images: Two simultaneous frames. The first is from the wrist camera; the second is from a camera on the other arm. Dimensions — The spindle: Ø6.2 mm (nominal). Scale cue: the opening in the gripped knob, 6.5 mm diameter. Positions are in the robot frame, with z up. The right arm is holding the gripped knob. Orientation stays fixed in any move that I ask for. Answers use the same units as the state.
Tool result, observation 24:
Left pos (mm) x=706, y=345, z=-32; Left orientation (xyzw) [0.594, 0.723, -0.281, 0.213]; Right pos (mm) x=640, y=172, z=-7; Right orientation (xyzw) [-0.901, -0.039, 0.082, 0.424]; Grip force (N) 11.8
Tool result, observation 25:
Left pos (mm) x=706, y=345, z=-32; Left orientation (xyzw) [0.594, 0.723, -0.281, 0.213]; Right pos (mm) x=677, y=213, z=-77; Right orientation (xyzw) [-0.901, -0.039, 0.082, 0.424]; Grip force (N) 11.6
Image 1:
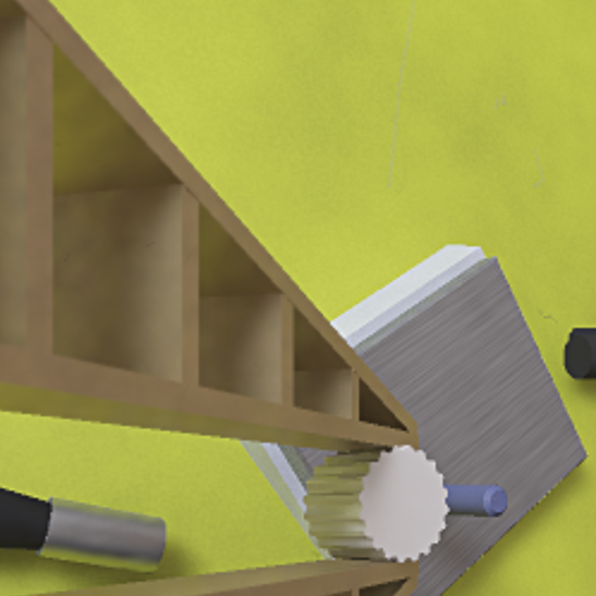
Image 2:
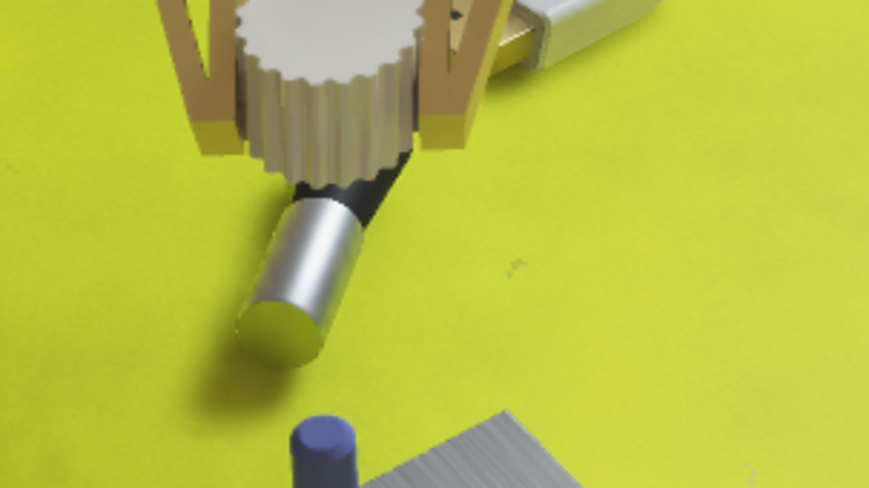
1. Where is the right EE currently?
x=677, y=213, z=-77

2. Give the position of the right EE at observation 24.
x=640, y=172, z=-7

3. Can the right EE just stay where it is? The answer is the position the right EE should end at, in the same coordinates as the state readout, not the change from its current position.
x=677, y=213, z=-77
